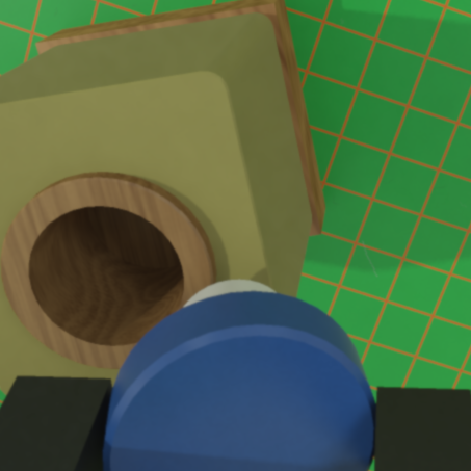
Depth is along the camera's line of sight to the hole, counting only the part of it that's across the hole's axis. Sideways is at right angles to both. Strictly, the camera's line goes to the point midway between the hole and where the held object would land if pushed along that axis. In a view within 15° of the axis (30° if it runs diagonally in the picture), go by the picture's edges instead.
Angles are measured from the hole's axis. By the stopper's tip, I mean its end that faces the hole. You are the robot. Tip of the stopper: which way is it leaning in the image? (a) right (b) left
b
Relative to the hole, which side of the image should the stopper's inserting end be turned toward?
Right
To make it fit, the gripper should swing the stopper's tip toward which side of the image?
Right
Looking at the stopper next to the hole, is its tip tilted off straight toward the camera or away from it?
Its tip is tilted off away from the camera.
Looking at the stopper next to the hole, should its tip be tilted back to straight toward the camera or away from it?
Its tip should be tilted back toward the camera.
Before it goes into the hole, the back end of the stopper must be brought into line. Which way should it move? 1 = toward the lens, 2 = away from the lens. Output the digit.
2
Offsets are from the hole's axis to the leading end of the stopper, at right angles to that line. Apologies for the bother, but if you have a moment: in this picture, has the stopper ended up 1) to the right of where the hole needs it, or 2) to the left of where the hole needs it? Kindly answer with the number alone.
1
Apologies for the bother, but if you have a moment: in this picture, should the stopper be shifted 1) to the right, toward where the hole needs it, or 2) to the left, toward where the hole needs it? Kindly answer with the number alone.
2
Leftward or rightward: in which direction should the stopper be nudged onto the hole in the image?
Leftward
